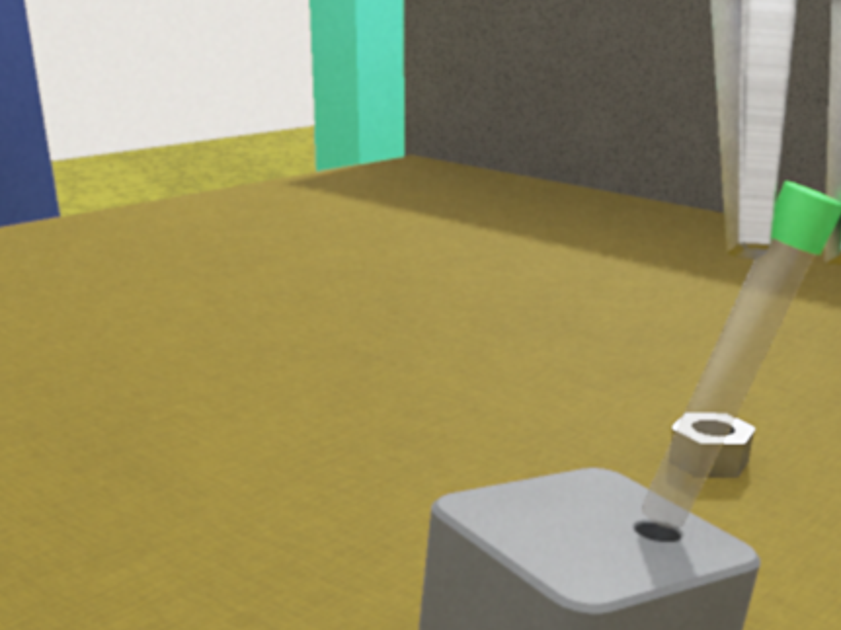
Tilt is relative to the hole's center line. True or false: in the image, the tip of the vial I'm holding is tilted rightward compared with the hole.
False
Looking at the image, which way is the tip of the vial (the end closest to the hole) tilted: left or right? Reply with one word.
left
